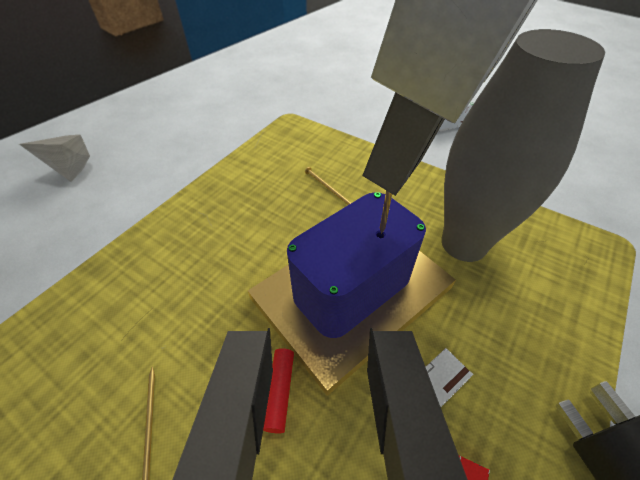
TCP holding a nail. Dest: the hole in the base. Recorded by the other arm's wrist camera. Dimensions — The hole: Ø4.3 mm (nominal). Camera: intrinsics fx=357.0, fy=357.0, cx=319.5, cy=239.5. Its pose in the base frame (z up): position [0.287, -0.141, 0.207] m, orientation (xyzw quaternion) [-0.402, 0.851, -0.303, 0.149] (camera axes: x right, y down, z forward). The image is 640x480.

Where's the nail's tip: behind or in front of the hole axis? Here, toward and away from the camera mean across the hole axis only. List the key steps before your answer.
Leading end at (381, 233), hole at (380, 234)
Gap along the axis ≈ 3.8 mm
Pushed straight in, it lands at (380, 237)
Its miss has a component of 3.5 px toward the viewer
Scale that way ≈ 1.38 px/mm
Offset = 3.5 / 1.38 = 2.5 mm
Answer: In front
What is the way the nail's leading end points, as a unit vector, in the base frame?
[0.00, 0.00, -1.00]
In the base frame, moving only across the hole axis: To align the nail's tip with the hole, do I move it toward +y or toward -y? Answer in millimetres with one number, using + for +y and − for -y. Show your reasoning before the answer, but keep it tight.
Move to the right ≈ -0.4 mm, along [-0.80, -0.60, 0.00]
Move away from the viewer ≈ 2.5 mm, along [0.60, -0.80, 0.00]
y: -0.4 × -0.6 + 2.5 × -0.8 = -1.8 mm
Answer: -1.8
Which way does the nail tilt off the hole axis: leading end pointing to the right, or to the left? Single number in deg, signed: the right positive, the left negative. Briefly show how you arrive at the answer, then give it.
Leading end at (381, 233)
20 mm back along its center line: (386, 207)
If it were straight, that would be at (386, 207)
The difference has a component of 0.0 px to the right
At about 2.05 px/mm, that's 0.0 / 2.05 = 0.0 mm
Its top leans asin(0.0 / 20) = 0° that way
Answer: 0
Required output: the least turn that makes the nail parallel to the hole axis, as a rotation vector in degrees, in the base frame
[0, 0, 0]
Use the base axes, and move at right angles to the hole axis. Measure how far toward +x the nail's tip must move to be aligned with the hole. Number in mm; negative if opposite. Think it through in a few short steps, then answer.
Move to the right ≈ -0.4 mm, along [-0.80, -0.60, 0.00]
Move away from the viewer ≈ 2.5 mm, along [0.60, -0.80, 0.00]
x: -0.4 × -0.8 + 2.5 × 0.6 = 1.8 mm
Answer: 1.8
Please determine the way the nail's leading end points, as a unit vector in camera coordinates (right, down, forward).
[0.01, 0.64, 0.77]
